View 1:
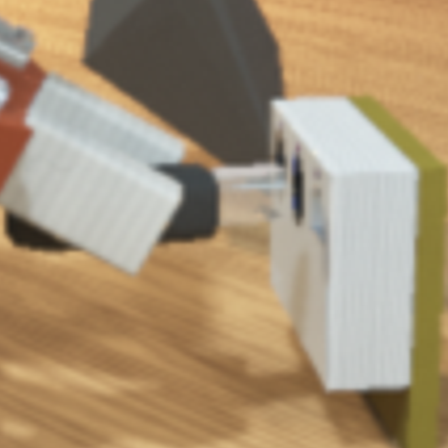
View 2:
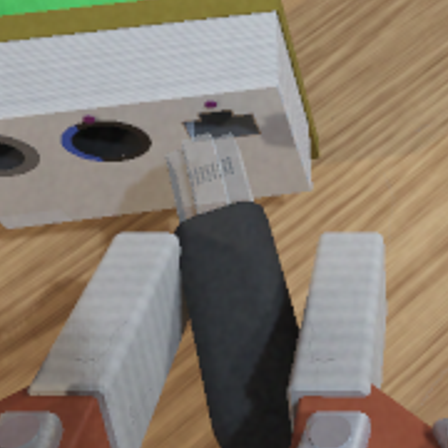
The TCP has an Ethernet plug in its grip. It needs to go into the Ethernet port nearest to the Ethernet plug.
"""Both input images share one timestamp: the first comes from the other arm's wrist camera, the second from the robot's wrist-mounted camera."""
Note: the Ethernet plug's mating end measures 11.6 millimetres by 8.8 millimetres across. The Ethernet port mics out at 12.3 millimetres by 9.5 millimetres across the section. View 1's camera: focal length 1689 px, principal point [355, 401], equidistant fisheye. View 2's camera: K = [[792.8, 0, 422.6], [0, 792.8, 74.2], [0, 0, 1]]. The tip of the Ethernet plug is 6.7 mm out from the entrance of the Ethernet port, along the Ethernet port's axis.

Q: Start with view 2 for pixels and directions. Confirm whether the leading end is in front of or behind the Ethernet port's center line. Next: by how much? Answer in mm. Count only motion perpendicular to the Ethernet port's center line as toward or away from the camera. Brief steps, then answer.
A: View 2: leading end at [203, 152], Ethernet port at [222, 128]
View 1: leading end at [280, 195], Ethernet port at [317, 217]
Let g be the gap along the axis, d the offset away from view 2's camera, and s the offset to the right in view 2
s ≈ -3.1 mm
In view 2 it looks 4.2 mm out along the axis: 0.86 g + 0.51 d + 0.01 s = 4.2
In view 1 it looks -4.4 mm across the axis (down is positive): 0.86 d + 0.5 s = -4.4
Solving: g = 6.9 mm, d = -3.3 mm
=> in front, 3.3 mm
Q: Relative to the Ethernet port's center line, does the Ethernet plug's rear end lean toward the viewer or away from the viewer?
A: toward
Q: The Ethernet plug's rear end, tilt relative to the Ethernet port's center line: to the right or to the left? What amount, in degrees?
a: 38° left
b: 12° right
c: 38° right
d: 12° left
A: b
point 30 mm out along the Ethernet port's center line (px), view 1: [159, 223]
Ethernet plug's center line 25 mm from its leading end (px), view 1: [155, 204]
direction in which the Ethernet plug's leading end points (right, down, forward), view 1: [0.90, -0.11, 0.42]
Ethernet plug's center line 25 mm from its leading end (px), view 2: [235, 281]
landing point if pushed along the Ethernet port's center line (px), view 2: [204, 118]
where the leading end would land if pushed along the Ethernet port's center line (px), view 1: [315, 194]
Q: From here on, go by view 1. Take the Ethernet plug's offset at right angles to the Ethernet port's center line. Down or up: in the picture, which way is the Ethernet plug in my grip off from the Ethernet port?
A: up
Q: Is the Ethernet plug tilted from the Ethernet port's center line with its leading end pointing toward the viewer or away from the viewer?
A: away
